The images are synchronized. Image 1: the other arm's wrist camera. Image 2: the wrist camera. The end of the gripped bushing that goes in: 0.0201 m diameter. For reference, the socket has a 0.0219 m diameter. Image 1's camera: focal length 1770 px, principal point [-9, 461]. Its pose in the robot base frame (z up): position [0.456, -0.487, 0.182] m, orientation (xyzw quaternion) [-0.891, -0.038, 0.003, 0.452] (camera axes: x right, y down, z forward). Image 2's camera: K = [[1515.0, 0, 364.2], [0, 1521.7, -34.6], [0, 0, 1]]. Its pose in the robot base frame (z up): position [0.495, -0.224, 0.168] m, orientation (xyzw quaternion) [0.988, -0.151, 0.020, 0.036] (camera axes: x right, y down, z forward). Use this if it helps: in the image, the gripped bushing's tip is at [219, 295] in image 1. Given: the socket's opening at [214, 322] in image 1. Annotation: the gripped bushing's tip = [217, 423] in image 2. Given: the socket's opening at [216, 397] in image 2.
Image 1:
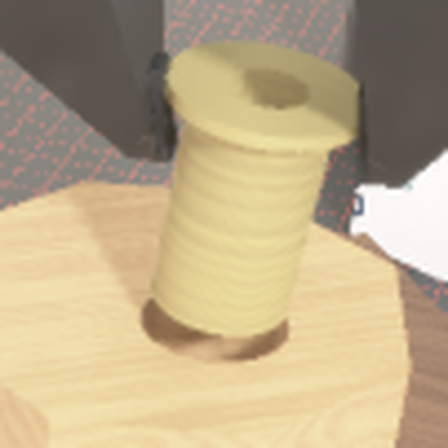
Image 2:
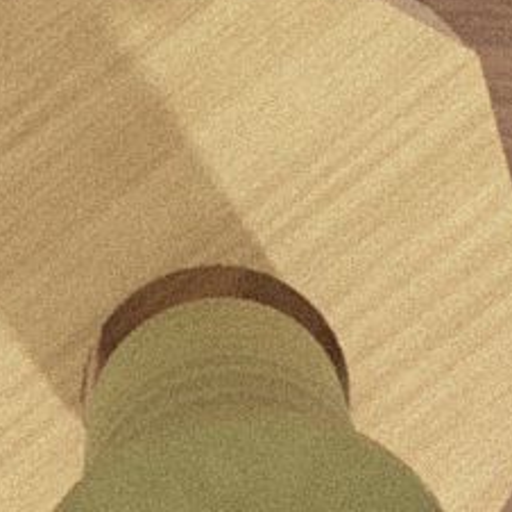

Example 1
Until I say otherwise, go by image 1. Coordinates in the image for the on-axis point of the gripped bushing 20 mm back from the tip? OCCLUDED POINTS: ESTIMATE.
[247, 176]
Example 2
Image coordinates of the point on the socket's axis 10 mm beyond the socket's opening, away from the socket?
[221, 263]
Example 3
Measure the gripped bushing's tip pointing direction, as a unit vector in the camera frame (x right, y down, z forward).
[-0.11, 0.77, 0.63]
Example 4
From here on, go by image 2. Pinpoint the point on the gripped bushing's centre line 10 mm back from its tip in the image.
[224, 477]
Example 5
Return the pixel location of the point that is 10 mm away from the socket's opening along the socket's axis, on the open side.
[209, 444]
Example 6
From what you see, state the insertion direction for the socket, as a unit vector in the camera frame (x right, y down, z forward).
[-0.05, -0.06, 1.00]
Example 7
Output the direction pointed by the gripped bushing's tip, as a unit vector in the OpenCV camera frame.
[-0.15, -0.09, 0.99]
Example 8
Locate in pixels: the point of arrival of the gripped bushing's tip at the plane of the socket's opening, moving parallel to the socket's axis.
[220, 401]
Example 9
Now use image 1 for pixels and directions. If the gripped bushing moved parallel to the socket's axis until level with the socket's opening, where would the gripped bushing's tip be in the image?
[216, 324]
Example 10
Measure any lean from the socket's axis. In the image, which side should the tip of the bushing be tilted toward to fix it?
Right
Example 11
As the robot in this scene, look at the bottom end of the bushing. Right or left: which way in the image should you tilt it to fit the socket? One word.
right
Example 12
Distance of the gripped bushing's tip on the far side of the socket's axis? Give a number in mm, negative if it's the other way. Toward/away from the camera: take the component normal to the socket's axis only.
0
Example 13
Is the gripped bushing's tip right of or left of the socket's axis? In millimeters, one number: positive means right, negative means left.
0
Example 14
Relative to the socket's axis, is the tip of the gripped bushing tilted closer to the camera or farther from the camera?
farther
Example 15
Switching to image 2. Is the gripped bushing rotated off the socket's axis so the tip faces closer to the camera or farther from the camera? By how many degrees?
1° closer
